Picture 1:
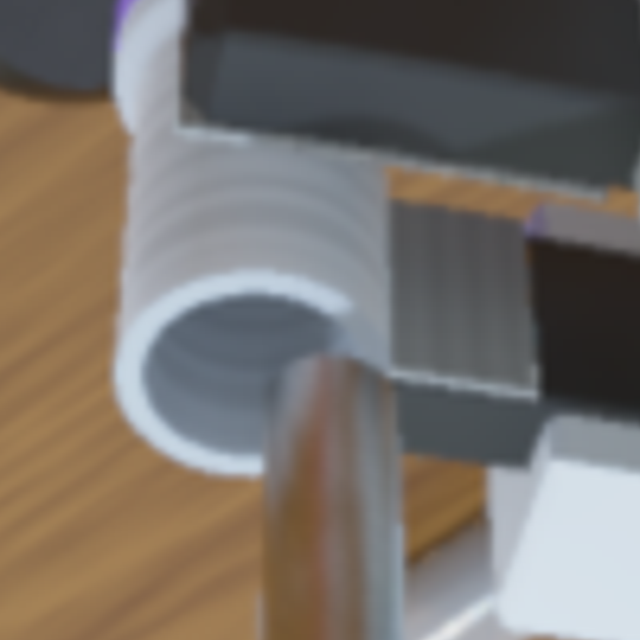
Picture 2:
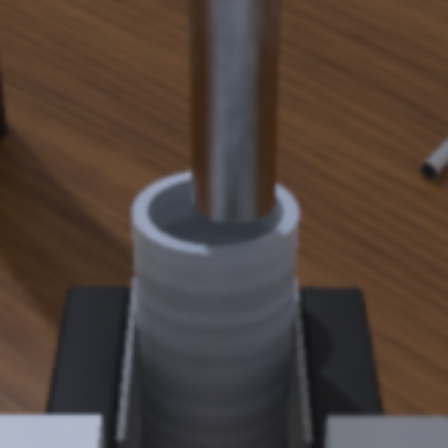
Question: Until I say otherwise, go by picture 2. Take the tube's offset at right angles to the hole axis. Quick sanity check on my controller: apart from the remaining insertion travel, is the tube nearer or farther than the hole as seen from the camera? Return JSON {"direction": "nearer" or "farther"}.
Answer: {"direction": "nearer"}
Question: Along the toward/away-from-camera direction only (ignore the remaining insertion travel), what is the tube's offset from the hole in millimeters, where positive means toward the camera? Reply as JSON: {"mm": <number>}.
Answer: {"mm": 5}
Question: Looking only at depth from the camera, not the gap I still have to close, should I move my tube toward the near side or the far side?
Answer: Toward the far side.
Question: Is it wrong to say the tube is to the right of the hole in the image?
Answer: No
